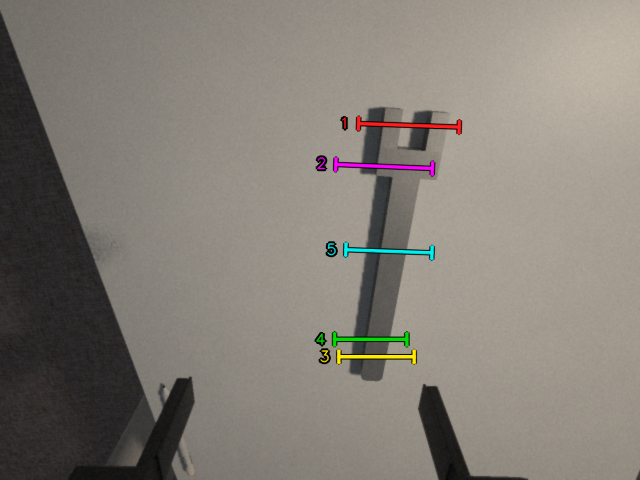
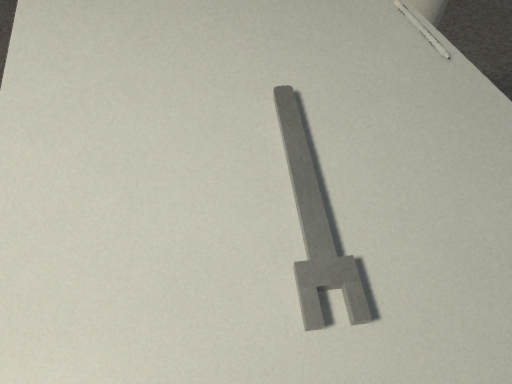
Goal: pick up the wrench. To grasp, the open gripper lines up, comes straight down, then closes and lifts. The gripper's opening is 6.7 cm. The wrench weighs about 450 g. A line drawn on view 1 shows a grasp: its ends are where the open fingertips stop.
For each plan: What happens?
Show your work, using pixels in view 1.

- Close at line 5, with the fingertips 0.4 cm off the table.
Open fingertips: (345, 249) and (431, 252)
Way in: clear.
The fingers overlap it by 0.7 cm from their tips.
Width at the pads: 1.9 cm
Once gripped, the pads press on it head-on.
Weight: about 450 g
Center of mass: (391, 252), 0.0 cm horizontally from the middle of where it's gripped
The pads can hold that.
Answer: It's held firmly, and lifts cleanly.
